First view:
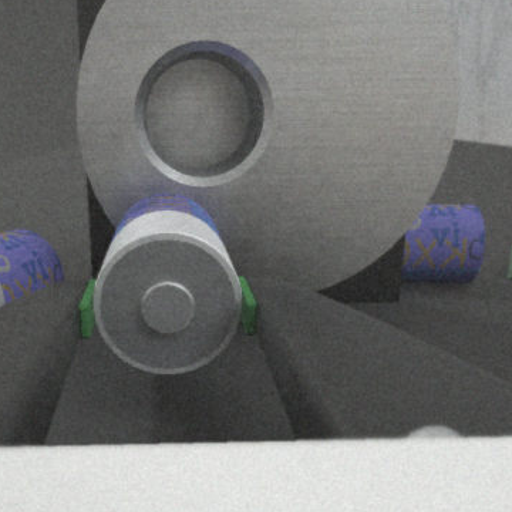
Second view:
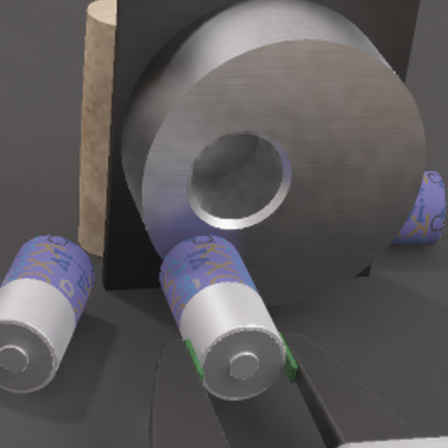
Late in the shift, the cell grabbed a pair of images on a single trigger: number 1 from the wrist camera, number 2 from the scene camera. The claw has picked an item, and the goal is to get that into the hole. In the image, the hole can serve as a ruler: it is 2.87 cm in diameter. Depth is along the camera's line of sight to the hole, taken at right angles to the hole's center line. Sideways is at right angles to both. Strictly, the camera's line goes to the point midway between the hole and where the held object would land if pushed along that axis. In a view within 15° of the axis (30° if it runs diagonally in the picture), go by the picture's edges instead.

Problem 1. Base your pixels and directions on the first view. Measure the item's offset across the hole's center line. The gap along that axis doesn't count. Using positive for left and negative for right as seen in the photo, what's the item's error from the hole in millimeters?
+9 mm
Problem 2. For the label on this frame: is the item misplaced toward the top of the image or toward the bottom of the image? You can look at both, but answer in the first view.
Bottom
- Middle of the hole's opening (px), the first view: (204, 116)
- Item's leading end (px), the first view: (166, 246)
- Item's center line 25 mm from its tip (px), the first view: (167, 270)
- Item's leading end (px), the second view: (200, 271)
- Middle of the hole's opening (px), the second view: (239, 181)
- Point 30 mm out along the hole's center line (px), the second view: (266, 232)
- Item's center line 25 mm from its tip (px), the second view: (220, 315)
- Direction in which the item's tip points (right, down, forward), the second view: [-0.27, -0.62, 0.74]
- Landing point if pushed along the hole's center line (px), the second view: (200, 270)
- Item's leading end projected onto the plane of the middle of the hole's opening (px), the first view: (166, 246)
